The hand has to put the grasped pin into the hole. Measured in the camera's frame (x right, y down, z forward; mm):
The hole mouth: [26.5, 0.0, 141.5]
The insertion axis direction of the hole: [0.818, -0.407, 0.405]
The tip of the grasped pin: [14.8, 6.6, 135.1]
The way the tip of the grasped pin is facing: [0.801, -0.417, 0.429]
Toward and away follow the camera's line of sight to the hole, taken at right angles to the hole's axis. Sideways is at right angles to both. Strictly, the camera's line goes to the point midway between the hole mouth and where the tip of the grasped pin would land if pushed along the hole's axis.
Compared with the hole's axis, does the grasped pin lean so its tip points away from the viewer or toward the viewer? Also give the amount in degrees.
1 deg away
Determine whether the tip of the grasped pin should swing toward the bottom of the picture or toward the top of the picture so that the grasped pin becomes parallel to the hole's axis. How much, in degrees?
1 deg down
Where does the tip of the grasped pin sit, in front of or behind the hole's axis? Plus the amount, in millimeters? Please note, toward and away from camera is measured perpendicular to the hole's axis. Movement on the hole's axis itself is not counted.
0.3 mm in front
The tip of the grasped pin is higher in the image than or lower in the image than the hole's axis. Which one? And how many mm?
0.6 mm lower
